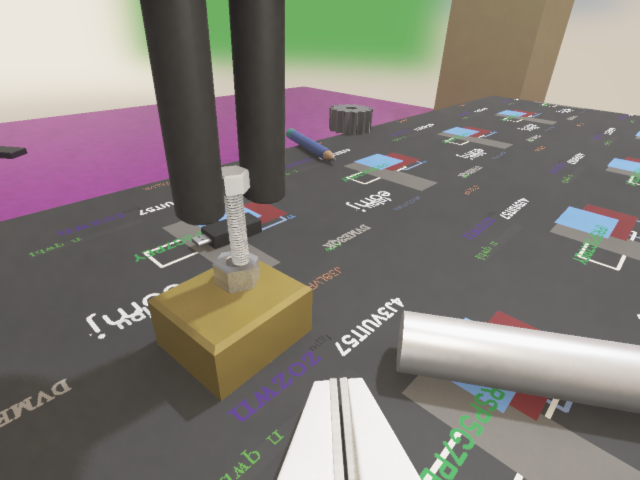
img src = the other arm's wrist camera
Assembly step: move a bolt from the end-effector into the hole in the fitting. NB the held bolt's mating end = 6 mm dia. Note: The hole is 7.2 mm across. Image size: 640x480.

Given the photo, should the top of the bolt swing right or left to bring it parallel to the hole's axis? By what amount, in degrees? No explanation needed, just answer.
1° right
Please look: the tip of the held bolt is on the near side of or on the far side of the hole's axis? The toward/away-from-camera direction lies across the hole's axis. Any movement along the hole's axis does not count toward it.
Near side
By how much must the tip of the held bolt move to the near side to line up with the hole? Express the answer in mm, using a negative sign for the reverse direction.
-2.6
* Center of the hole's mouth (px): (236, 260)
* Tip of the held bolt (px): (240, 261)
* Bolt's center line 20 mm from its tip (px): (234, 208)
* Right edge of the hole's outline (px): (246, 259)
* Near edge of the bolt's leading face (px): (241, 265)
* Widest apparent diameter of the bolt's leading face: 17 px
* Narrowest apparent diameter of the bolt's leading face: 9 px
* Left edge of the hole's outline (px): (225, 261)
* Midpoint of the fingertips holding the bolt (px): (234, 205)
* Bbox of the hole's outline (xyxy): [225, 255, 246, 266]
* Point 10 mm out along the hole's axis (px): (233, 235)
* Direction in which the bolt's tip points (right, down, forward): [-0.01, 0.86, 0.51]
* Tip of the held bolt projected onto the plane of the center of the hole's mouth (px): (241, 264)
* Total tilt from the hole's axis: 2°
